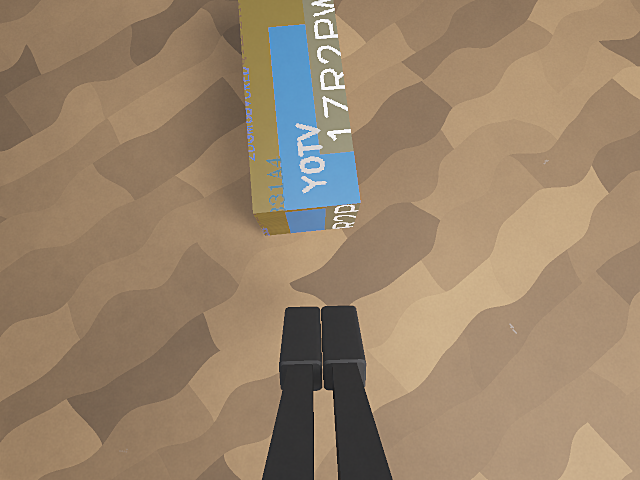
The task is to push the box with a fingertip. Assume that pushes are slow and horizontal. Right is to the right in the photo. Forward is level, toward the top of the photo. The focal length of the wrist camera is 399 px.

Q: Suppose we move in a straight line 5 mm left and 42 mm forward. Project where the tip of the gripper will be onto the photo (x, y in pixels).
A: (305, 181)

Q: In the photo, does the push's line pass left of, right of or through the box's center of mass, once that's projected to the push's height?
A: Through it

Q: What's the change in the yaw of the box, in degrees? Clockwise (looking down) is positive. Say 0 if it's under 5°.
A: 0
